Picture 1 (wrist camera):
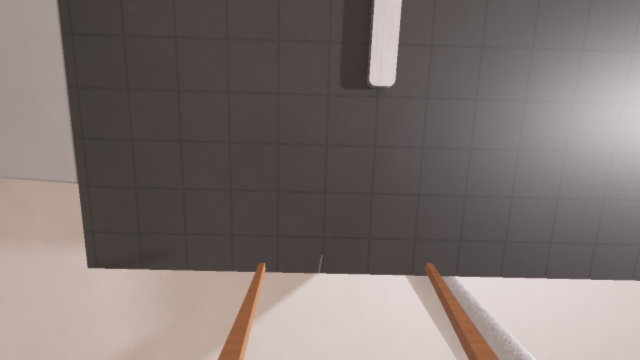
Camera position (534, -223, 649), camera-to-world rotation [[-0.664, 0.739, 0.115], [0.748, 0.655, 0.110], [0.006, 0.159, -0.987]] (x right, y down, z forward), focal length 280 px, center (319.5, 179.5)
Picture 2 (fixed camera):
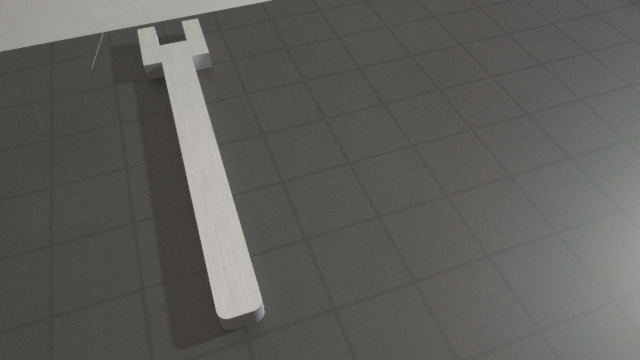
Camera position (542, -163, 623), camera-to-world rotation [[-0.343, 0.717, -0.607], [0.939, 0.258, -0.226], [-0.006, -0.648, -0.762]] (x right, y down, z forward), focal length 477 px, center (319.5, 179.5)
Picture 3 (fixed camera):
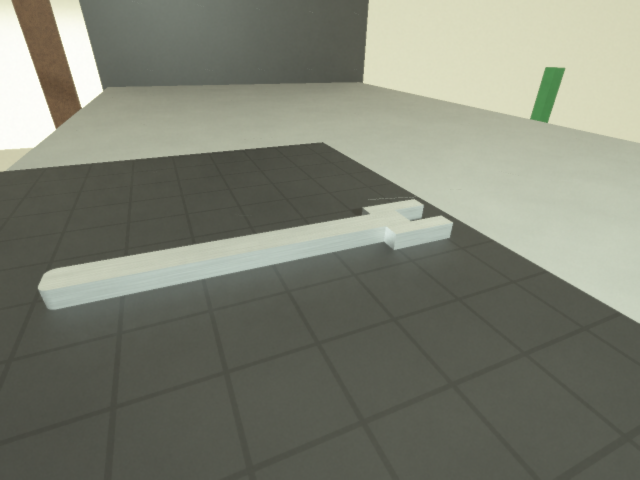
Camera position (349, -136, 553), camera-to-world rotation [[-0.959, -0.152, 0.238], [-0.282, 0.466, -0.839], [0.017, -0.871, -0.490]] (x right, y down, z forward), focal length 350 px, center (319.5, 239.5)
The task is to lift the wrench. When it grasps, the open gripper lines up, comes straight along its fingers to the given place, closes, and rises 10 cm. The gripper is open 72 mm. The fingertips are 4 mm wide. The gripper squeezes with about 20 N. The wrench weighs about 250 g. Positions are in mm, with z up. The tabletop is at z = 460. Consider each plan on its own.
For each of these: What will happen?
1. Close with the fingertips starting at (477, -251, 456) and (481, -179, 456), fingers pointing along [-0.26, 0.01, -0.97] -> A finger hits the table on the way in.
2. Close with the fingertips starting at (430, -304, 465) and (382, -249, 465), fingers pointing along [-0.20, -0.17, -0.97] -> It's held firmly, and lifts cleanly.
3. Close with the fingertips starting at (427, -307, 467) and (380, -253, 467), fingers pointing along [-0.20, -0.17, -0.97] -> It's held firmly, and lifts cleanly.
